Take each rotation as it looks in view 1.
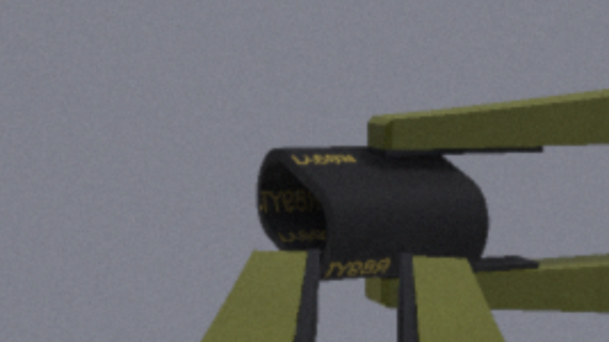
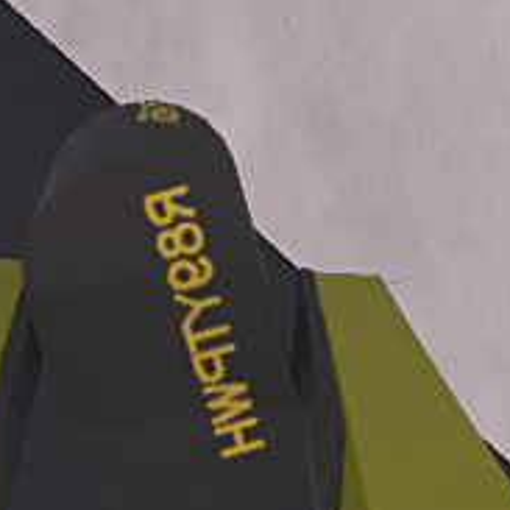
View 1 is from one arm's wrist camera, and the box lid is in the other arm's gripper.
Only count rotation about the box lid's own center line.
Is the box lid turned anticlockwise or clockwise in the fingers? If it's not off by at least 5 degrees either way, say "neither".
Clockwise
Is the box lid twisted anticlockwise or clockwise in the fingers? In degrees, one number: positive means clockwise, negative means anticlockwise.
19
